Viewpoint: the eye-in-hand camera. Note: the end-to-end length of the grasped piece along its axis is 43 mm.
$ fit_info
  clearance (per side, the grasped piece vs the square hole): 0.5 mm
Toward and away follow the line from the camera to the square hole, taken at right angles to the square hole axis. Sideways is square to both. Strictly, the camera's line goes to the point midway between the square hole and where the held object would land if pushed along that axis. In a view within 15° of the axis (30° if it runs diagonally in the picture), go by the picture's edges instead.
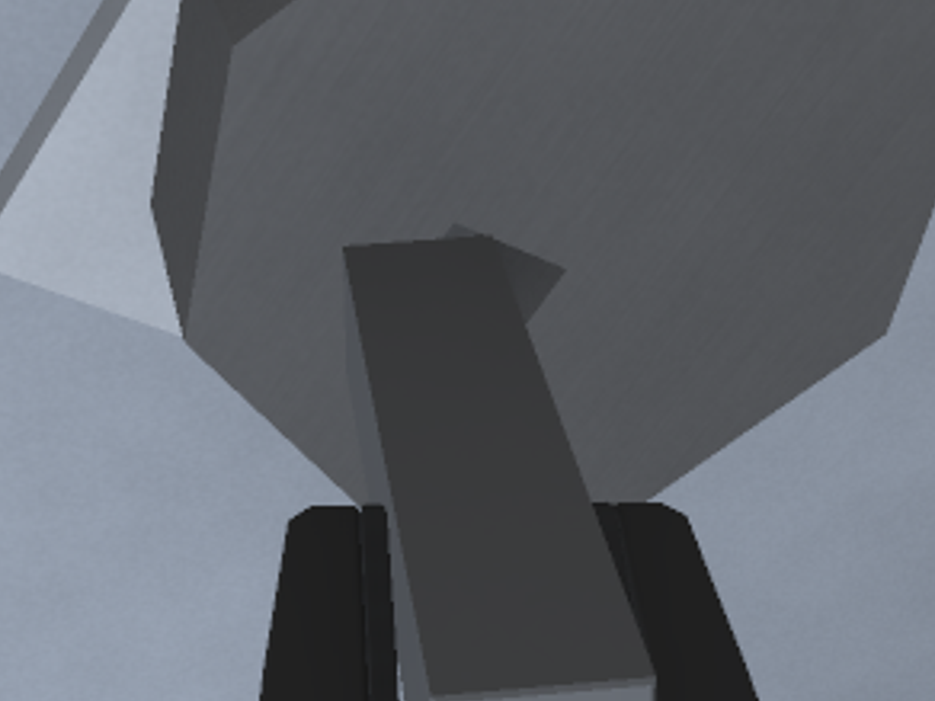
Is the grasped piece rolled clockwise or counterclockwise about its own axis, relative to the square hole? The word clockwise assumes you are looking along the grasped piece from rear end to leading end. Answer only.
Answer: counterclockwise

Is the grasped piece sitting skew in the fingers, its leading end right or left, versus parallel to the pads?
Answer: left

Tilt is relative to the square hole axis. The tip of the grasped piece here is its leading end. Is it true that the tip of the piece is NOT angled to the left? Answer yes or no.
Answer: yes

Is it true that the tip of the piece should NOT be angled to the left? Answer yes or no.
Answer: no

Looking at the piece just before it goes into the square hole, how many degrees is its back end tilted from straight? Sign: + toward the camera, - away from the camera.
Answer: +8°

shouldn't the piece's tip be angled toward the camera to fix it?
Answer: yes

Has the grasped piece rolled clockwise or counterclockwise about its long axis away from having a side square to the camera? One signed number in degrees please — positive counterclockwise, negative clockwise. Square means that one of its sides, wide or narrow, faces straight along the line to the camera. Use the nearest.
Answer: -12

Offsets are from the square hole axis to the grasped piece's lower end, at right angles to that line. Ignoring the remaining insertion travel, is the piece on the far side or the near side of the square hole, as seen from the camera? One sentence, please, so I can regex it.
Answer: It is on the near side.

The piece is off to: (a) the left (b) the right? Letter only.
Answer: a

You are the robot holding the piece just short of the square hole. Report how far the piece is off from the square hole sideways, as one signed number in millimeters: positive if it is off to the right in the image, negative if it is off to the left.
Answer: -4 mm
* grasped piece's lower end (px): (417, 303)
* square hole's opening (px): (471, 301)
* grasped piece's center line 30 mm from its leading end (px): (494, 591)
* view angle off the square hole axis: 43°
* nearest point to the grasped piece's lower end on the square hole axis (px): (511, 379)
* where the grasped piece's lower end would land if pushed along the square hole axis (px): (382, 227)
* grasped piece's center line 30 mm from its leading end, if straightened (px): (564, 618)
